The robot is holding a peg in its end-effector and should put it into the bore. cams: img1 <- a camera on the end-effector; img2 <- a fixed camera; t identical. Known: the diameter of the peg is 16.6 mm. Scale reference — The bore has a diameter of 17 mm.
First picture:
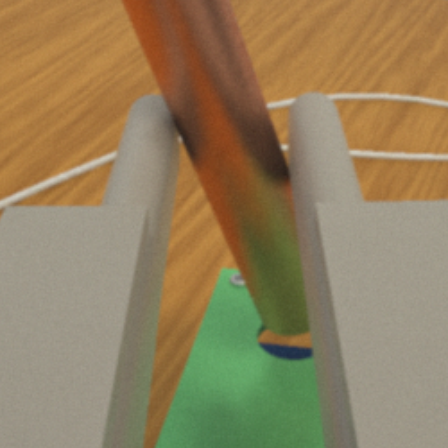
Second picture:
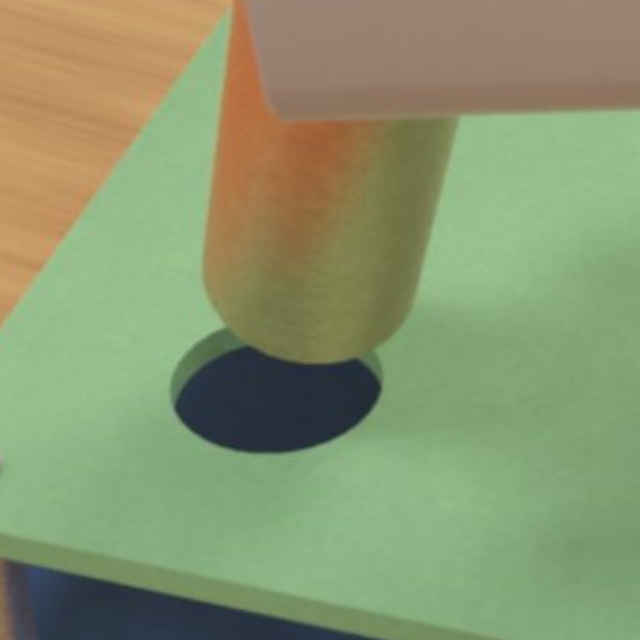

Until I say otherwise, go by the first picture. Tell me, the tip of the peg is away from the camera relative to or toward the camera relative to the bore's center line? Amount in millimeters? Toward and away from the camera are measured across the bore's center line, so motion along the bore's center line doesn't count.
3 mm toward
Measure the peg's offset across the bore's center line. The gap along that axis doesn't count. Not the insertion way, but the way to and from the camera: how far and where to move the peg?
3 mm farther from the camera
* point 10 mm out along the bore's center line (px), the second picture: [266, 283]
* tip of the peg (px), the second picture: [310, 271]
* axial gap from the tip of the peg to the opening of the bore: 11 mm
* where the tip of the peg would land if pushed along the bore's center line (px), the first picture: [295, 345]
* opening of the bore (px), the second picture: [276, 382]
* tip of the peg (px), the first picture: [296, 305]
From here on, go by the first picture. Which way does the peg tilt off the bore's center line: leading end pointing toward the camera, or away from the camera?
away
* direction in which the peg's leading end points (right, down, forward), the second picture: [-0.17, 0.53, 0.83]
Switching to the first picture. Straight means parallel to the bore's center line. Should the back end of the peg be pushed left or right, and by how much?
Right, 15°
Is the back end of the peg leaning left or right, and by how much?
Left, 15°
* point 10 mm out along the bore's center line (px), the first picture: [294, 301]
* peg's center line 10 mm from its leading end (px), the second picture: [324, 194]
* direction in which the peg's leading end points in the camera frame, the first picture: [0.27, 0.74, 0.61]
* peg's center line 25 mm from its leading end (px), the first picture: [265, 228]
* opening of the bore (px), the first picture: [294, 336]
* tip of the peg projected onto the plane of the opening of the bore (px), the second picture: [320, 383]
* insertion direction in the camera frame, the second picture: [0.02, 0.76, 0.65]
